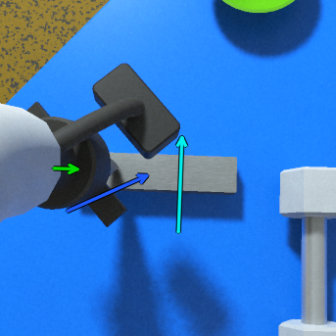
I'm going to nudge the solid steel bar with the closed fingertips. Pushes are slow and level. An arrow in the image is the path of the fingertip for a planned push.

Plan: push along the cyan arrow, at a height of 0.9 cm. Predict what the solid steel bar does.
It slides, and turns counterclockwise by about 40° (seen from above).
